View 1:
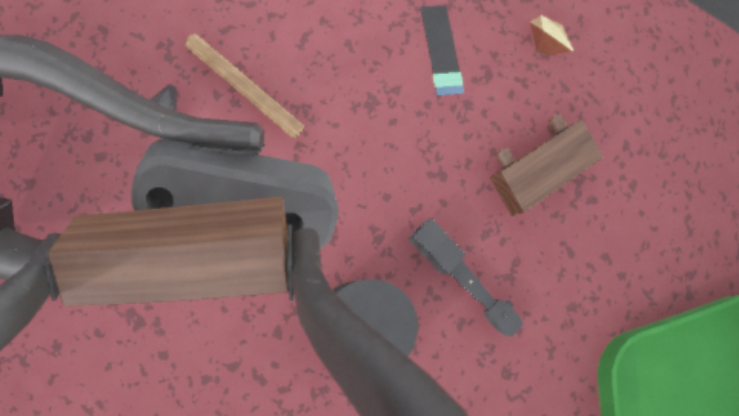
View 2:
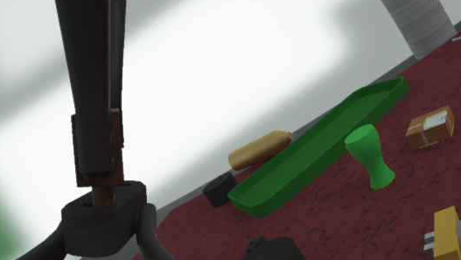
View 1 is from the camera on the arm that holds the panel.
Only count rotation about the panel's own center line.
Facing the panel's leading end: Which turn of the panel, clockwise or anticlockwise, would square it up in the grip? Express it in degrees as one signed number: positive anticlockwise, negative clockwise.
4

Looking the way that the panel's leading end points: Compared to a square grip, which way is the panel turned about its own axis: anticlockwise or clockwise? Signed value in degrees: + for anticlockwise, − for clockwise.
4
